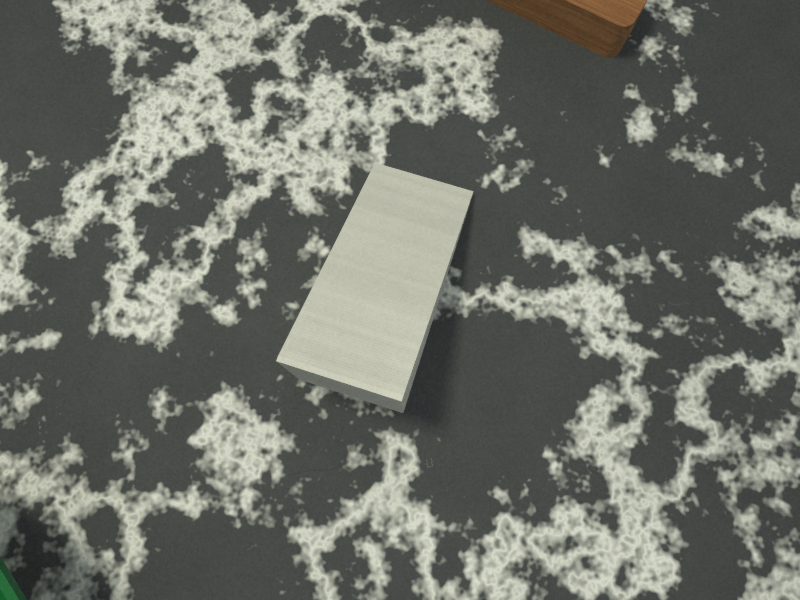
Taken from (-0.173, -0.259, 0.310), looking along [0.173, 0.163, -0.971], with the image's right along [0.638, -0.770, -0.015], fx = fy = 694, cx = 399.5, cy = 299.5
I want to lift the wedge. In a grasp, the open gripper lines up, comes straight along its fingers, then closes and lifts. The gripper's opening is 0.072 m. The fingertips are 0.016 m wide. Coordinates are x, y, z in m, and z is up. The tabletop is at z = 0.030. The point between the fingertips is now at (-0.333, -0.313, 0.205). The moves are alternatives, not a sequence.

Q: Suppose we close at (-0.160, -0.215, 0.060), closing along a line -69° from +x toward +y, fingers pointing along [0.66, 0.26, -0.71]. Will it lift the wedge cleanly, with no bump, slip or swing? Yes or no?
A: Yes

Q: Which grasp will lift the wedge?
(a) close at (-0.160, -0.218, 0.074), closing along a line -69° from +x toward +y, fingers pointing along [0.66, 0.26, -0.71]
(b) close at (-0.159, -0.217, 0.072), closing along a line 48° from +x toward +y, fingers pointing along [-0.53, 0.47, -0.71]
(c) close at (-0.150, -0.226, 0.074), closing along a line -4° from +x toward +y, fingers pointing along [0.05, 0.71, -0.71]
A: (a)

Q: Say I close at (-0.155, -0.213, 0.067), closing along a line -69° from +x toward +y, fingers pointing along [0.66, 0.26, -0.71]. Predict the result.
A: It's held firmly, and lifts cleanly.
